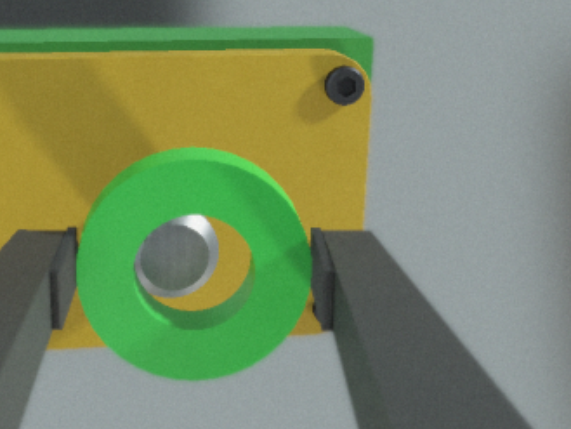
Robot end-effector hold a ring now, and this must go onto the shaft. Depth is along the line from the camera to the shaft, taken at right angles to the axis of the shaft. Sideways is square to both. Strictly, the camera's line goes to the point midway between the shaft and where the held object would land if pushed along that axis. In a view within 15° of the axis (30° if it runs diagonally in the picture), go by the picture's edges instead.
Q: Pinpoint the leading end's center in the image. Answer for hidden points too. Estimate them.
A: x=192, y=256

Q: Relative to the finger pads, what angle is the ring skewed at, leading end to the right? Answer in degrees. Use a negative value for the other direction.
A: -3

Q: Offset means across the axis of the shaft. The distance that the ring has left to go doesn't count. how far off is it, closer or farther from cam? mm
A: closer, 0.8 mm

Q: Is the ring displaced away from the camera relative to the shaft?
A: No

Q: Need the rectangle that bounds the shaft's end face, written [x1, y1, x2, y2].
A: [140, 224, 209, 290]

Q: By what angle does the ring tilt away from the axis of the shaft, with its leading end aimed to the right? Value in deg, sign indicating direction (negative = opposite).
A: 8

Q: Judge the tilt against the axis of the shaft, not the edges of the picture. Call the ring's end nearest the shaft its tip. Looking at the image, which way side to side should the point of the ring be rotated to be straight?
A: Left

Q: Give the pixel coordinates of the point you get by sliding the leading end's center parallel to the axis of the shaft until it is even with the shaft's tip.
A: x=186, y=246

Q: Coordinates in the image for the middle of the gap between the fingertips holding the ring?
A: x=193, y=254

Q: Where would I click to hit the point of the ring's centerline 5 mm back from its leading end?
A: x=193, y=267

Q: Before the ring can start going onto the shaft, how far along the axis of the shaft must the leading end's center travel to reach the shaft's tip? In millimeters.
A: 4.7 mm

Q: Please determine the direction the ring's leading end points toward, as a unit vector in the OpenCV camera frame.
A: [-0.01, -0.28, 0.96]

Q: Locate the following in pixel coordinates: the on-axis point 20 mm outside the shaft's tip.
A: x=200, y=305

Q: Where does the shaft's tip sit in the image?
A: x=174, y=257

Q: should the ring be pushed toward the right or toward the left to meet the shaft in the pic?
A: toward the left

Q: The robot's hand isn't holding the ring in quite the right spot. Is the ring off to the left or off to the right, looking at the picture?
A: It's off to the right.
